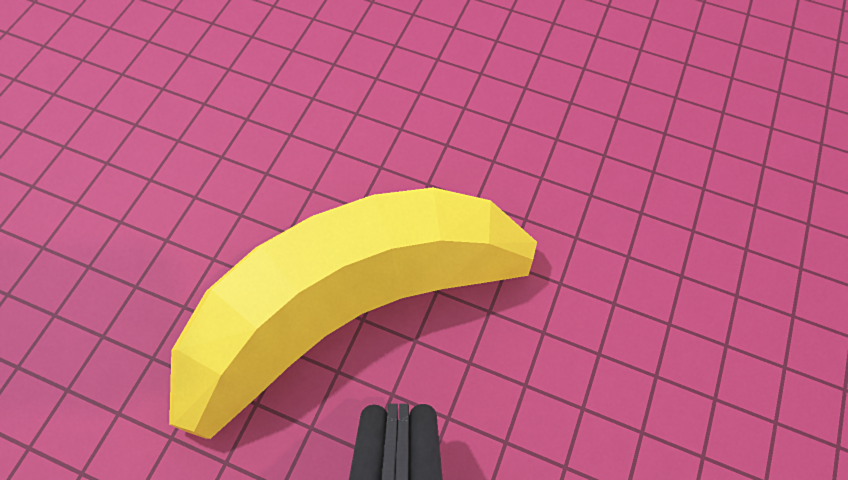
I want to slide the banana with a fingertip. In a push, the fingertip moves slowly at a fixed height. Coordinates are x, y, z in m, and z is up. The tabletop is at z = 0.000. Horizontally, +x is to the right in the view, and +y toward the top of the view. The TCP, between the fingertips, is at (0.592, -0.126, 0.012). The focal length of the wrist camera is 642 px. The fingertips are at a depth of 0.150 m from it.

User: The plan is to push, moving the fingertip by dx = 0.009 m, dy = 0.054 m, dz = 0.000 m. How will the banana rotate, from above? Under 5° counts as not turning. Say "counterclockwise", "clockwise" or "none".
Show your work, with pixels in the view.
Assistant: The push goes from (398, 421) to (435, 218).
In the view, it goes mostly up.
The center of mass is at (343, 278).
The push's line passes right of the center of mass.
Pushing up, right of the center of mass, turns it counterclockwise.
Answer: counterclockwise

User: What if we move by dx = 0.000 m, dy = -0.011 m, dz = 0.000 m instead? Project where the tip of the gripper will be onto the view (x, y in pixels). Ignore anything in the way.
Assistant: (397, 471)

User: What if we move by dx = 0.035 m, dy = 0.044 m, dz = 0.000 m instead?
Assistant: (534, 252)

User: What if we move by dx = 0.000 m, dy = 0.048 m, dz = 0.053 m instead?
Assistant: (396, 115)
